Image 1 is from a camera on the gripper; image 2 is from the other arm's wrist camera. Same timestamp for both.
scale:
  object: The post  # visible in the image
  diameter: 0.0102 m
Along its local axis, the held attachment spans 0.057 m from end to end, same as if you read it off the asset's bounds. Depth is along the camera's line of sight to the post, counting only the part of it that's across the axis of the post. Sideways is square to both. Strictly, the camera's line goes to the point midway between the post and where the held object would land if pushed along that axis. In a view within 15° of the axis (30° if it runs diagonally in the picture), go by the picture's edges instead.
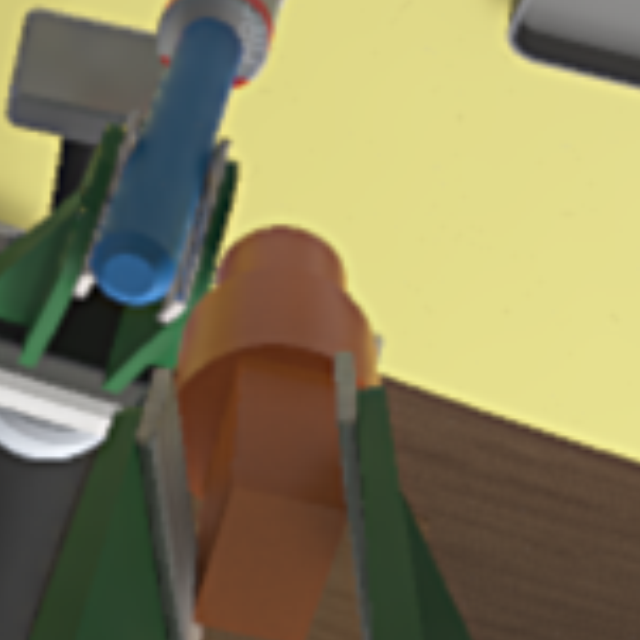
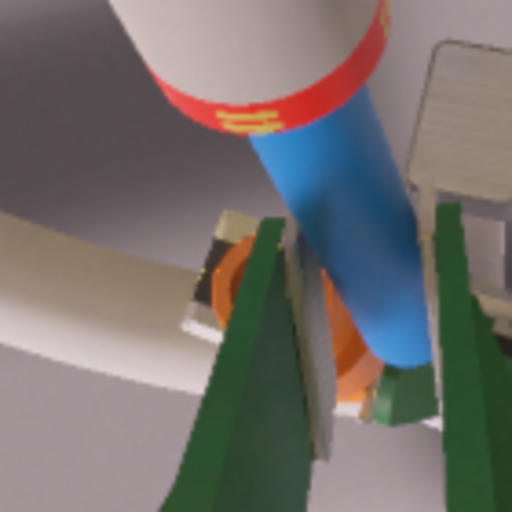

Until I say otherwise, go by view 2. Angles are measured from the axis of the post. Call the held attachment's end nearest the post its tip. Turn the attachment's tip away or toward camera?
away
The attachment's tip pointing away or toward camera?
toward
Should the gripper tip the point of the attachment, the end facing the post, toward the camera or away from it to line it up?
Away from it
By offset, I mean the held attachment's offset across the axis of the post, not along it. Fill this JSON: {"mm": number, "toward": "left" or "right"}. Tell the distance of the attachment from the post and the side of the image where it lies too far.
{"mm": 11, "toward": "left"}
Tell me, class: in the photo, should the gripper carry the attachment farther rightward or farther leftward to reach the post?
It should carry it farther rightward.
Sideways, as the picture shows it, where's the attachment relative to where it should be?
Too far left
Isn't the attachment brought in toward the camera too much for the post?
No
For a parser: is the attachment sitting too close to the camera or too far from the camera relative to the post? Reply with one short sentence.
It is too far from the camera.
